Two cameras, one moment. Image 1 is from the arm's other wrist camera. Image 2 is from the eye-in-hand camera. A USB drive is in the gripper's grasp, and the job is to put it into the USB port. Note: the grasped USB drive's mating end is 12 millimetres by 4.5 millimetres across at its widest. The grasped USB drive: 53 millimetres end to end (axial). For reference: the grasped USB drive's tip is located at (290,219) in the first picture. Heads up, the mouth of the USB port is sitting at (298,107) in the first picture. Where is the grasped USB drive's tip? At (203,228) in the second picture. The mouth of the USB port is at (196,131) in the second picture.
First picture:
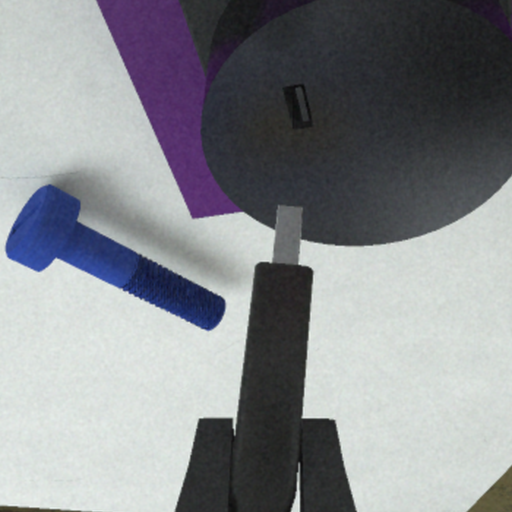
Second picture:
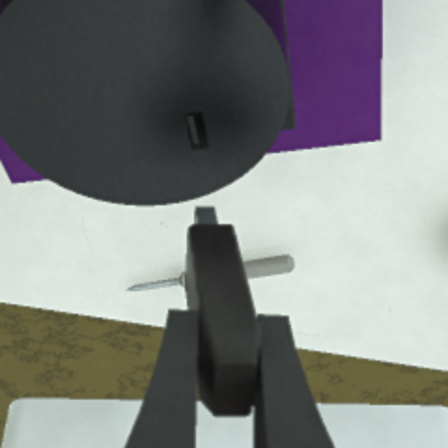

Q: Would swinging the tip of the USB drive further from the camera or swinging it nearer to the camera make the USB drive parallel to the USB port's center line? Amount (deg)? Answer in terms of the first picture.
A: further, 17°
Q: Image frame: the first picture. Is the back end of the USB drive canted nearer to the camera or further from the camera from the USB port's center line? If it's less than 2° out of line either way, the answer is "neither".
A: further
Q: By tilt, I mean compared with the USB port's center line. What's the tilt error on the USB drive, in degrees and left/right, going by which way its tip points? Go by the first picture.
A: 6° right
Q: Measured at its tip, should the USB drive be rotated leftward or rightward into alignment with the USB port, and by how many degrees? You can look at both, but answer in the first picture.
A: Leftward, 6°
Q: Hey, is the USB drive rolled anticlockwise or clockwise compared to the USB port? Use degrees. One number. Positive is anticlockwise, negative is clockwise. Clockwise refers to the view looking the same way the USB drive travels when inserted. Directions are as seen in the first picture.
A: -13
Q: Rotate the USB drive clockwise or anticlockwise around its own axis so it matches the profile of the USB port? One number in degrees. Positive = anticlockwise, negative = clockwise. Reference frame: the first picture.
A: 13
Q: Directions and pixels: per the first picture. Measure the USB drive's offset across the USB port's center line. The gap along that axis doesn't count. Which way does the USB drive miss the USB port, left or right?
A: left
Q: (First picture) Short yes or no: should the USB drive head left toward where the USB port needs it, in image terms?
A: No
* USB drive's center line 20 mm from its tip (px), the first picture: (279,324)
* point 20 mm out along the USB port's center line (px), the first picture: (300,170)
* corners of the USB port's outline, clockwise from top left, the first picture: (282,87), (304,83), (314,126), (293,130)
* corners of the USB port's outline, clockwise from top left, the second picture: (183,114), (201,111), (209,148), (191,150)
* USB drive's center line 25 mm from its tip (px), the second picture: (215,293)
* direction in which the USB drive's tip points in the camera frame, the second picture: [-0.04, -0.53, 0.85]
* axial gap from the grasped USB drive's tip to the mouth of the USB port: 33.1 mm
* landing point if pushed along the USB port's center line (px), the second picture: (205,131)
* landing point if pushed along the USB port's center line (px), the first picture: (288,107)
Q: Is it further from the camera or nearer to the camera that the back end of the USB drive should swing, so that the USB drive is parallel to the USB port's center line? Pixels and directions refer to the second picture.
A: further
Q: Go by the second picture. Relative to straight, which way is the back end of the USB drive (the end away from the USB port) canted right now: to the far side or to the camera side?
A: Camera side
